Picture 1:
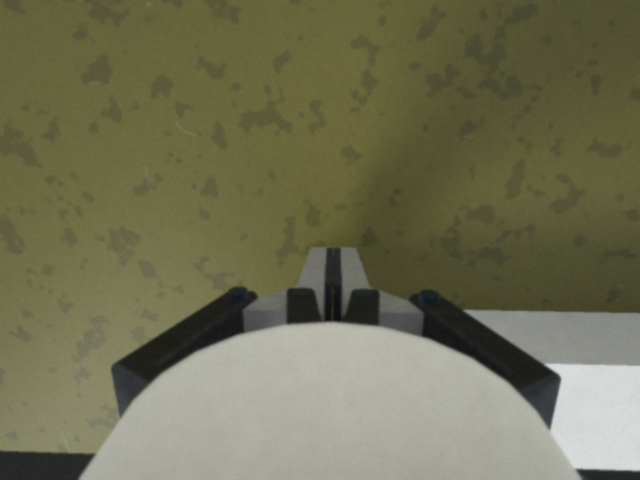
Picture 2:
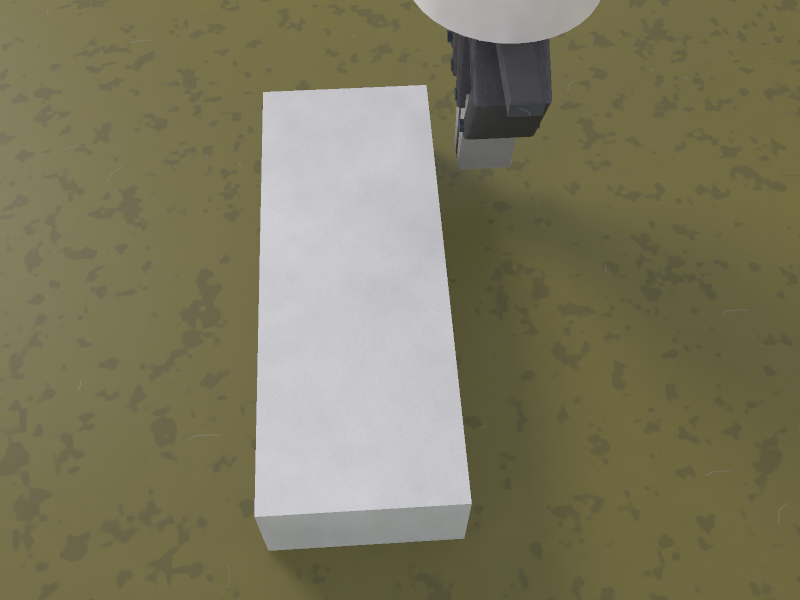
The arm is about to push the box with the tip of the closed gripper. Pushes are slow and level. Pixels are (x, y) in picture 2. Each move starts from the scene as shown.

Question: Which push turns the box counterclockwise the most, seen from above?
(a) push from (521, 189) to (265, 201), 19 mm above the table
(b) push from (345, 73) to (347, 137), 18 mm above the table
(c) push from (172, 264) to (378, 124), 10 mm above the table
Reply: (a)

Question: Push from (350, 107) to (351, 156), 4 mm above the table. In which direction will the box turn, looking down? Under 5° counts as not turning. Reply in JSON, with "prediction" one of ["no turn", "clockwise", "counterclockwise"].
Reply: {"prediction": "no turn"}

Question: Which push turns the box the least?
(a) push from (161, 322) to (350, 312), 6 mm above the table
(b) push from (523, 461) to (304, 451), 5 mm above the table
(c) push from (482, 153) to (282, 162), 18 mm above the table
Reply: (a)

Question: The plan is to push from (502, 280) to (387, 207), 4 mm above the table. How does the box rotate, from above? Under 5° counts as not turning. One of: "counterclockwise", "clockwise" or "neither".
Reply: counterclockwise

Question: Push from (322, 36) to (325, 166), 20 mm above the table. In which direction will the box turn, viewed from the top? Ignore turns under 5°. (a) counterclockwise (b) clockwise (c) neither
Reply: c

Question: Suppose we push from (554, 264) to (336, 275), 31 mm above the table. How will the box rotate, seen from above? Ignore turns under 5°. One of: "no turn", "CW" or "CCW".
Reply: no turn
